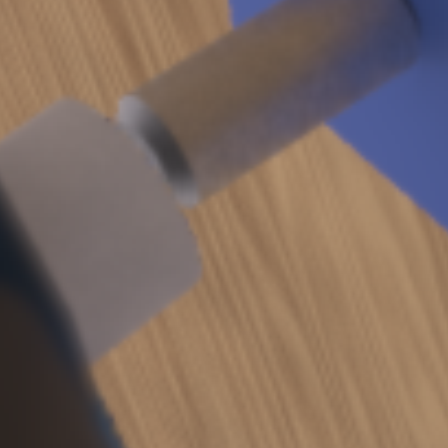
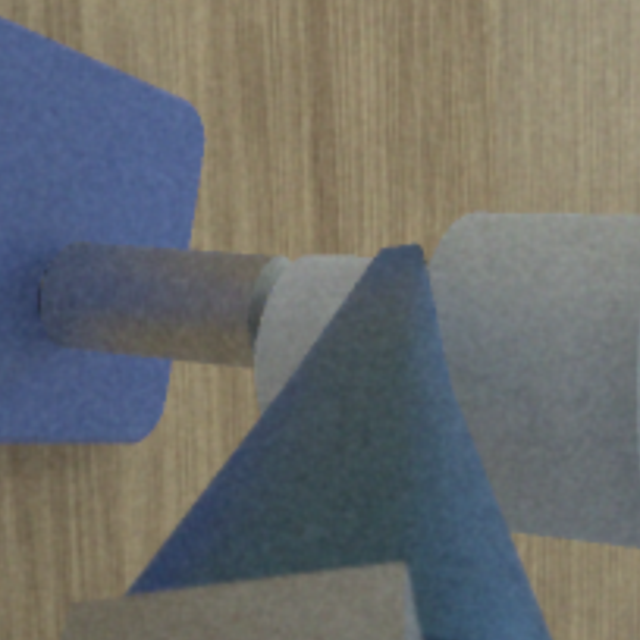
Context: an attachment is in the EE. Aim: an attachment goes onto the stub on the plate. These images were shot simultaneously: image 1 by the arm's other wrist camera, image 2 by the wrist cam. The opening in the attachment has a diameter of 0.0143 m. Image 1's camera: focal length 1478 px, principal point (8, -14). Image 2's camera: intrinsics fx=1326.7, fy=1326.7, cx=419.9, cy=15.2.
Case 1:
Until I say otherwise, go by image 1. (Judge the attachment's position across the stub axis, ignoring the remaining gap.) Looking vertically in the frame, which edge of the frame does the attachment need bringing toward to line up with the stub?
The top edge
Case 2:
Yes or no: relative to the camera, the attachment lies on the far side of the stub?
No
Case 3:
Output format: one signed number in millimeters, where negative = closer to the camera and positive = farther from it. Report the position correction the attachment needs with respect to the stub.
6.3
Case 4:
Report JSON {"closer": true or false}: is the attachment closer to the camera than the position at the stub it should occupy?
{"closer": true}
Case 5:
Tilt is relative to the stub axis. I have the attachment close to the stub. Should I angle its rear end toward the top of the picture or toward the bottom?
Top
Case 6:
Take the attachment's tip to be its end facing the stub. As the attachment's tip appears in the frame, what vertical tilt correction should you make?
Tip tilted down
